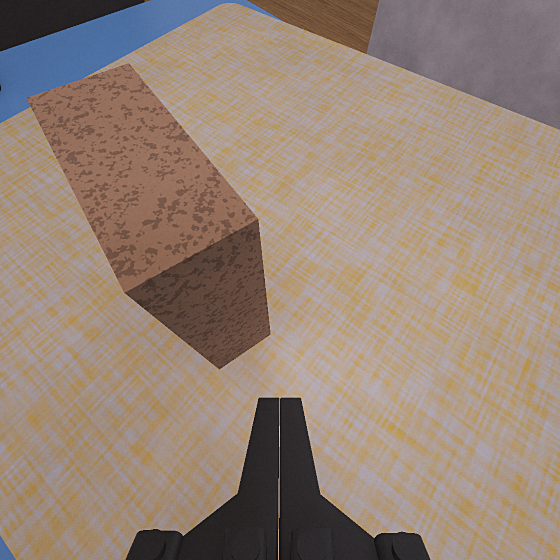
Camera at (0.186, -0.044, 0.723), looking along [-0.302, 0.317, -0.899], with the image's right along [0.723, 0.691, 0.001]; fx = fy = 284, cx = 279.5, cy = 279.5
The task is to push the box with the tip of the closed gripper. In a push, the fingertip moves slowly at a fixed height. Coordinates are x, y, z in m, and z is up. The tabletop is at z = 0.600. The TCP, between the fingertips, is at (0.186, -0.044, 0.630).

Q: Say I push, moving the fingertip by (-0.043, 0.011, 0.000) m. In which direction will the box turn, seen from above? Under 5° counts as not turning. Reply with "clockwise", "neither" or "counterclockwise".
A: neither
